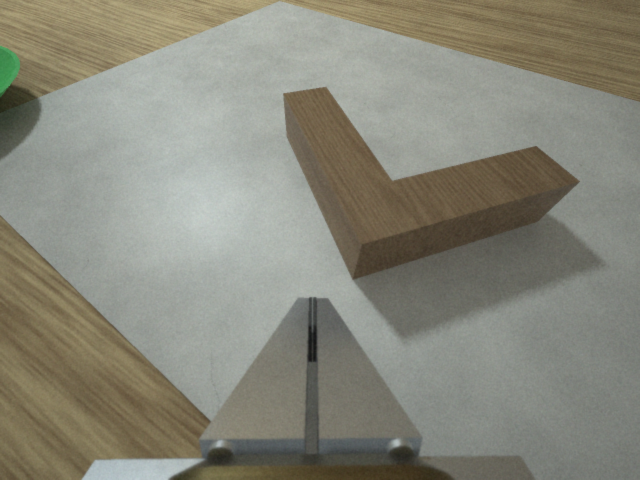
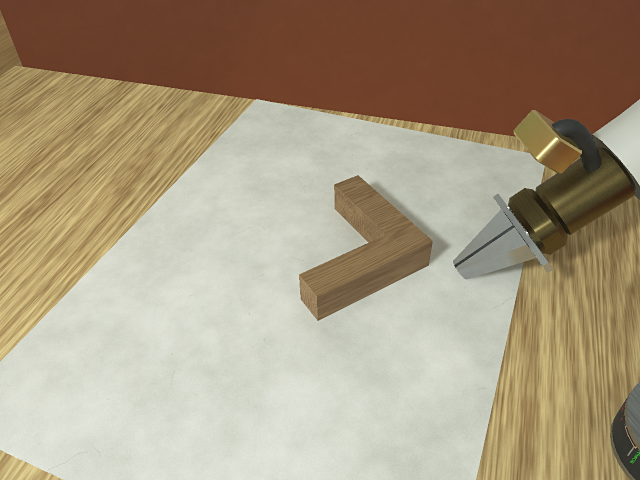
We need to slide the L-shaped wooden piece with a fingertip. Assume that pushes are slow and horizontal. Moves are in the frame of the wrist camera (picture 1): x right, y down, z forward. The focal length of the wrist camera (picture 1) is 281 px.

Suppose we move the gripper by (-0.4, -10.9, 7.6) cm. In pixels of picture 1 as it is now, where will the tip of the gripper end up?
(310, 130)

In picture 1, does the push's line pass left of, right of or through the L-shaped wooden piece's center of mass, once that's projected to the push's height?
Left of it

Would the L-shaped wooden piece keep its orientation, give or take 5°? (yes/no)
no

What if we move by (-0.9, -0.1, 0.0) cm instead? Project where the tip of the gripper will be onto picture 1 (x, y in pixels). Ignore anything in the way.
(292, 312)
